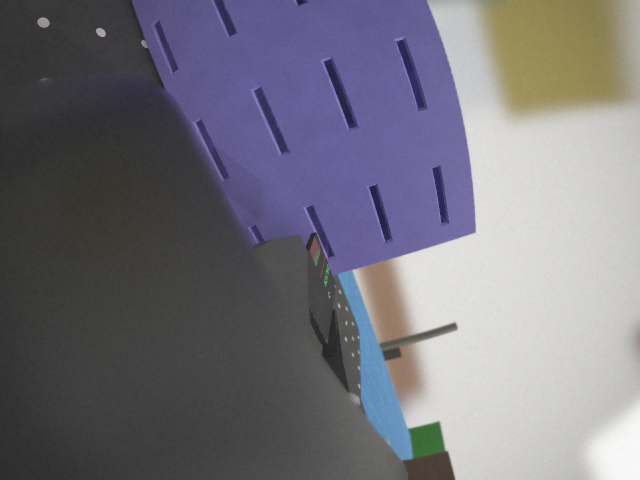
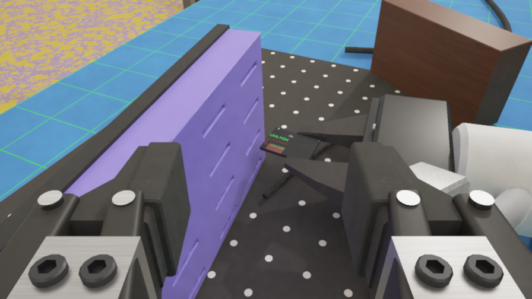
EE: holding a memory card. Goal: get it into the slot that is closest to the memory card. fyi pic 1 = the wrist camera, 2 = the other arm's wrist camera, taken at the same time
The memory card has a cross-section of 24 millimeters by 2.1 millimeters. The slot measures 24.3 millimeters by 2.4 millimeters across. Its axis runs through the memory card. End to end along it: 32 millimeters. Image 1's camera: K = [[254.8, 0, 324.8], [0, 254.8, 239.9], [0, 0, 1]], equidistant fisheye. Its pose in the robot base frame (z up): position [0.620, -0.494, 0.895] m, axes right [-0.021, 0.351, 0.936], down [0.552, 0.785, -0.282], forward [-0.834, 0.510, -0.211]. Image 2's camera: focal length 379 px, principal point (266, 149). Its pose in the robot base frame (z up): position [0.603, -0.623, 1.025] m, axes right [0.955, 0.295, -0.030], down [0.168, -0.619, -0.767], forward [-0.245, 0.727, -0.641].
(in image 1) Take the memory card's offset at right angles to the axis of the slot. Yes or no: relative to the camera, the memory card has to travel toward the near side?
Yes
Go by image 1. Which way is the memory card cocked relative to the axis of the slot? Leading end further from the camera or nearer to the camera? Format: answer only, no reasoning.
Further
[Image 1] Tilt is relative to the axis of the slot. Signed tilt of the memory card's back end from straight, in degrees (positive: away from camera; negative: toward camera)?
-6°
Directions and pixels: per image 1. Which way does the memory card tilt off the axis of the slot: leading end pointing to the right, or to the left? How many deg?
Right, 5°
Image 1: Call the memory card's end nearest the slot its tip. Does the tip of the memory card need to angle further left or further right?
Further left
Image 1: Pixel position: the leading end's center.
(324, 260)
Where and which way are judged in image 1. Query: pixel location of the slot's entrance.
(320, 233)
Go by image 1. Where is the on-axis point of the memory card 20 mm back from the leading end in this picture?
(316, 291)
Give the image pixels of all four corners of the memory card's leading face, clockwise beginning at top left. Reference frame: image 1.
(311, 233), (316, 231), (336, 284), (331, 285)
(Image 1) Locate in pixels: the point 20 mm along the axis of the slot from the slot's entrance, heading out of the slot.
(317, 265)
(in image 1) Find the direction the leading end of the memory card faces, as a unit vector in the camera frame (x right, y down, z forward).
[0.12, -0.43, 0.89]
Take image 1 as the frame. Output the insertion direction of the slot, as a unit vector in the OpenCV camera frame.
[0.03, -0.54, 0.84]
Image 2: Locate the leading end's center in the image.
(268, 137)
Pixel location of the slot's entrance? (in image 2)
(253, 141)
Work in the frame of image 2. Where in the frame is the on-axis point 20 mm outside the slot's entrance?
(283, 147)
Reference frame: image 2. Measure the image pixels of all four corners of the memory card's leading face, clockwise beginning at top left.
(275, 126), (275, 129), (259, 149), (259, 146)
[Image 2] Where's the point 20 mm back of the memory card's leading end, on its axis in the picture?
(296, 146)
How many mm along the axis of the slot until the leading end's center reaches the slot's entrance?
7 mm
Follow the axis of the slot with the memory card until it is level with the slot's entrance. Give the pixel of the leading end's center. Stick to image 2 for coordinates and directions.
(257, 135)
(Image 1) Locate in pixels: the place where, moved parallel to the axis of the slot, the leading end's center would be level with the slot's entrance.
(324, 249)
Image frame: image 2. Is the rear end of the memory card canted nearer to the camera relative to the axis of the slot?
Yes
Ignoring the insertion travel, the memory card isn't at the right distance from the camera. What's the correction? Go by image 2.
Bring it closer to the camera.
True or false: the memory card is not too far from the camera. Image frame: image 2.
False
